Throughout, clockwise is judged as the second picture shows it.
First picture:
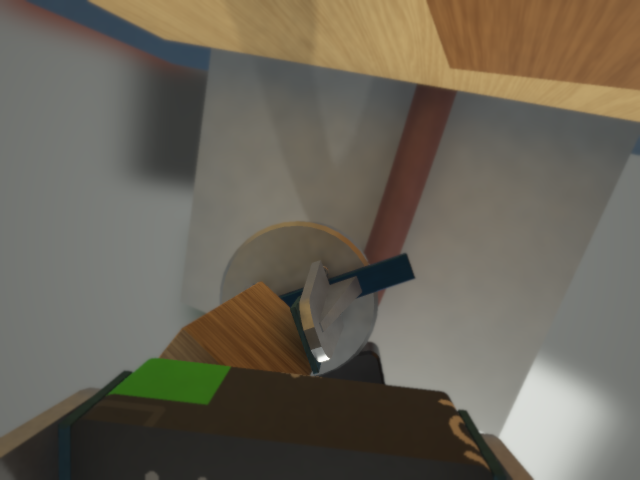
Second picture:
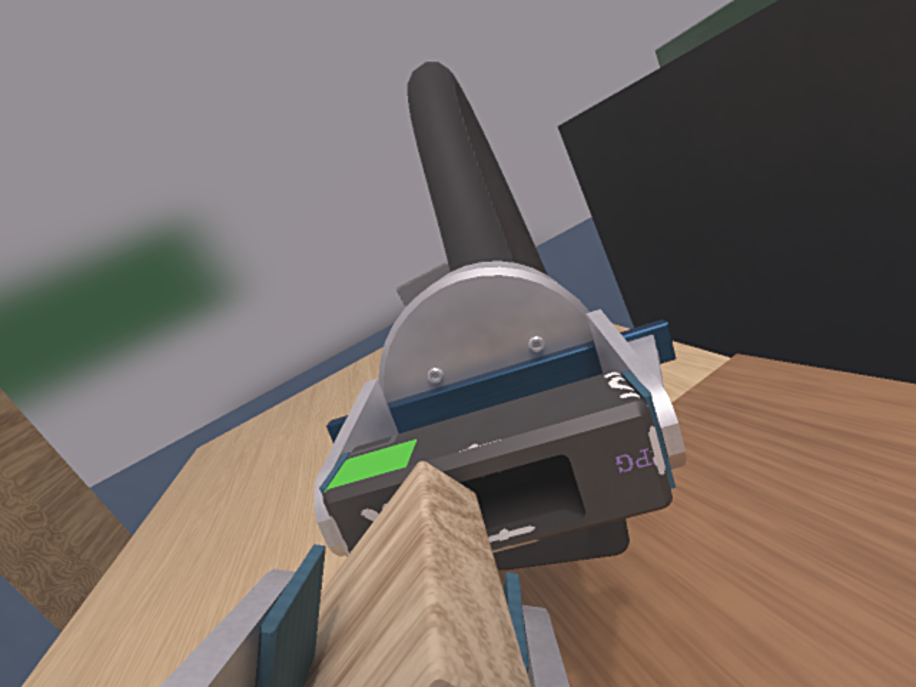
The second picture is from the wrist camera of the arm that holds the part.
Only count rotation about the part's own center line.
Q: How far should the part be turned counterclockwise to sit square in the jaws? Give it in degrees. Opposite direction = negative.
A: 29
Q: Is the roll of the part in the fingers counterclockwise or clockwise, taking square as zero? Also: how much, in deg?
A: Clockwise, 29°
